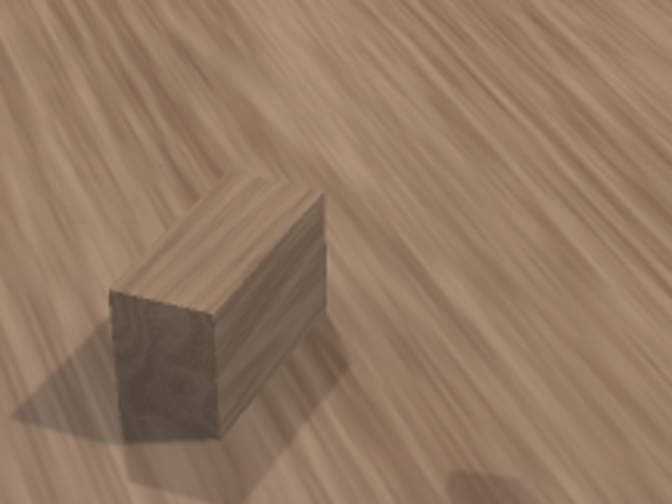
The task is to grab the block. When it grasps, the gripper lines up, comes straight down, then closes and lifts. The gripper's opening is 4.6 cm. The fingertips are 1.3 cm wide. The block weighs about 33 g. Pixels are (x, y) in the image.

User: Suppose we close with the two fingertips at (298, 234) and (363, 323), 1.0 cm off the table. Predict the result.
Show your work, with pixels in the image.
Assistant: Way in: clear.
The fingers overlap it by 2.4 cm from their tips.
They meet a corner or a slope.
That's too steep for friction to hold.
Answer: It slips out as the fingers close.
